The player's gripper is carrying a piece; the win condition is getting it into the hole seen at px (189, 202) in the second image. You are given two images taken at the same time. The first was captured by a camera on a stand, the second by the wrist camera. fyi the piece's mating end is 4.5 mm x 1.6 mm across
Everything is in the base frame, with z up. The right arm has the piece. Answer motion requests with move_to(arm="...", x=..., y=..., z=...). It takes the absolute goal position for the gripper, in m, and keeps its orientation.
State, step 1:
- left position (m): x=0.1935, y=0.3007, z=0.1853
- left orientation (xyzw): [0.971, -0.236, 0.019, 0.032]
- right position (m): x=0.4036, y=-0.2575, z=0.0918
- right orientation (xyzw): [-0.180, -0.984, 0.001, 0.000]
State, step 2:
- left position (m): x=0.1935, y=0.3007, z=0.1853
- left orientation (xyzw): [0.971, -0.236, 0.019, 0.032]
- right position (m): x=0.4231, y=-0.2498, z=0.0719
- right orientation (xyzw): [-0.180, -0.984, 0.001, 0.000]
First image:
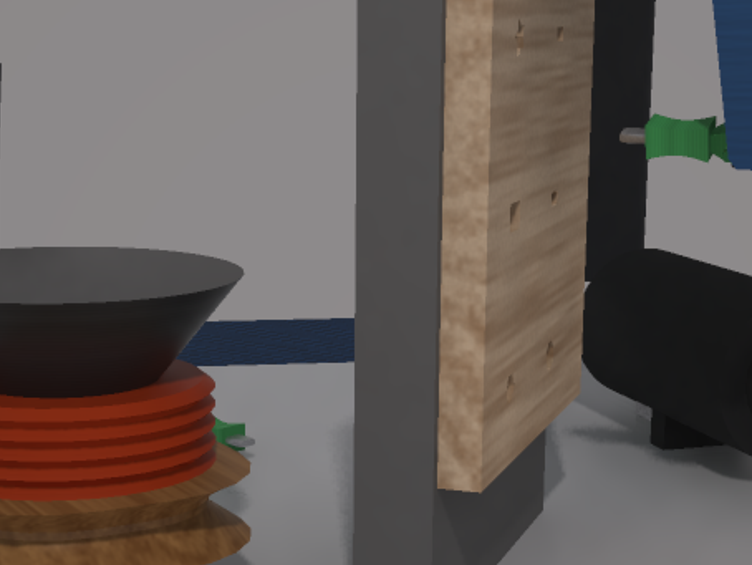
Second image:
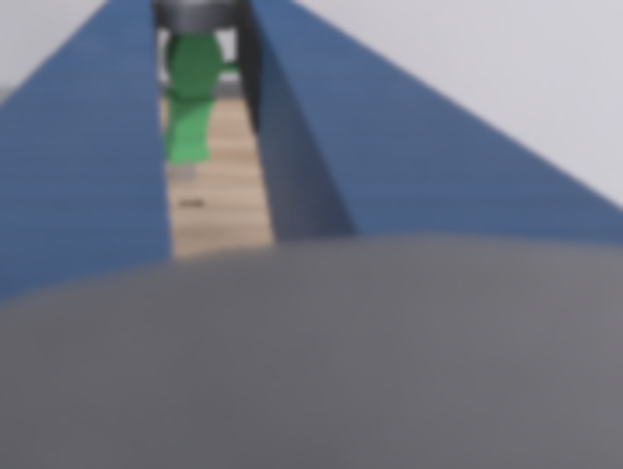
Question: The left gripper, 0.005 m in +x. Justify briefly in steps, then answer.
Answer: Now at x=0.1935, y=0.3007, z=0.1853
Move by x=0.0050, y=0.0000, z=0.0000
x: 0.1935 + 0.0050 = 0.1985
y: 0.3007 + 0.0000 = 0.3007
z: 0.1853 + 0.0000 = 0.1853
Final answer: move_to(arm="left", x=0.1985, y=0.3007, z=0.1853)
